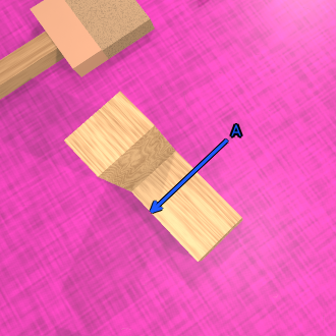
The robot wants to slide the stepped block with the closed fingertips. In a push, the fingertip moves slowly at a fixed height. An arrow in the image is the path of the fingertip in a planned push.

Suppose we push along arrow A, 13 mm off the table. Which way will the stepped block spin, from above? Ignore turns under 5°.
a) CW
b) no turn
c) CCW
a
